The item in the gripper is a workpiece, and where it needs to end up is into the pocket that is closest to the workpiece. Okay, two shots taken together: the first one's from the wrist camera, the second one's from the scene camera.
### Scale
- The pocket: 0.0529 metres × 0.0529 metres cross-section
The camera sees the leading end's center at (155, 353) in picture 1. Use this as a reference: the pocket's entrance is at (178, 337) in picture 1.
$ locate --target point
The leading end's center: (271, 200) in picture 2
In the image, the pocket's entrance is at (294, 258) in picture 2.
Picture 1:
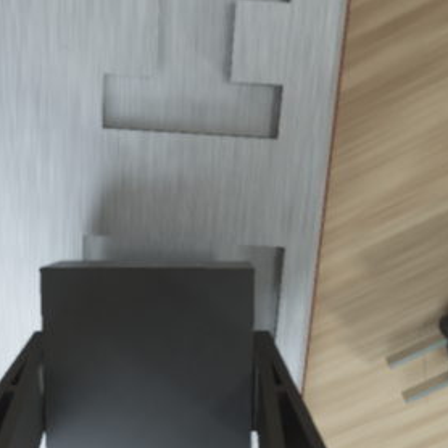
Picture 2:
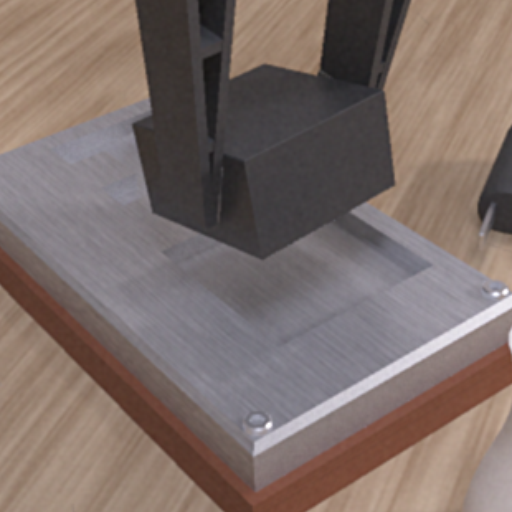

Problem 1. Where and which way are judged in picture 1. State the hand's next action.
Swing the workpiece's tail end 2° right and 10° farther from the camera, pivoting on its leading end. Twist it 3° clockwise, as seen from its tail end. Move the workpiece 5.5 mm right. Then push it straight in.
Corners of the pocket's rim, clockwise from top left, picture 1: (82, 234), (285, 247), (266, 429), (80, 419)
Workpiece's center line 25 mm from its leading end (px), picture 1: (148, 372)
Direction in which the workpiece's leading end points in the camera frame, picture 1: [0.02, -0.19, 0.98]
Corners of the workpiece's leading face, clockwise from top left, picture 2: (152, 214), (279, 150), (395, 186), (262, 261)
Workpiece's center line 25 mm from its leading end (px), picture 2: (256, 111)
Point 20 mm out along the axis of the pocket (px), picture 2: (293, 196)
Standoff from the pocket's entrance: 19.9 mm
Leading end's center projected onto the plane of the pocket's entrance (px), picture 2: (273, 261)
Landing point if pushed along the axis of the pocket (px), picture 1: (159, 327)
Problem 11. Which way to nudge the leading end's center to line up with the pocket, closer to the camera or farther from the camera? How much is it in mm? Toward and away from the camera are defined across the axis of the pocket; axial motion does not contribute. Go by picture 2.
Farther, 1.5 mm
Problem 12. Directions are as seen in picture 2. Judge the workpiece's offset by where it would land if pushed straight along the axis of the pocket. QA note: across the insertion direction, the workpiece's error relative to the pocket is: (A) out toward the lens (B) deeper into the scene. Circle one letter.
A
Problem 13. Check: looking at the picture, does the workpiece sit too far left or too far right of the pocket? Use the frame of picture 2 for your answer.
Too far left
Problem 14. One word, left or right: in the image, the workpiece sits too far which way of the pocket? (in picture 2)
left
